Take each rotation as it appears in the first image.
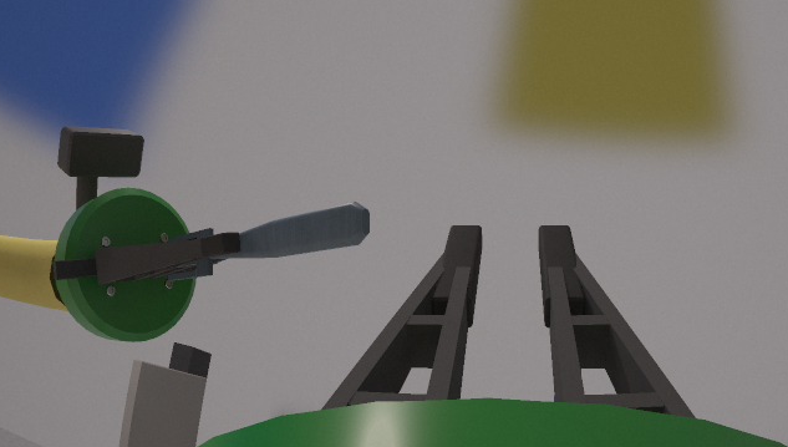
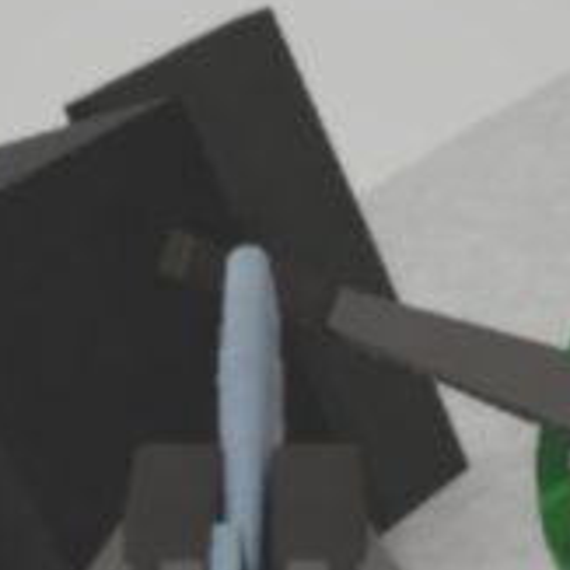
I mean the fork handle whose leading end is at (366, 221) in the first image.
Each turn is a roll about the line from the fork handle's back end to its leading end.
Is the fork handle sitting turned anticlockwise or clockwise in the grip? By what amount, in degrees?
9.2 degrees clockwise
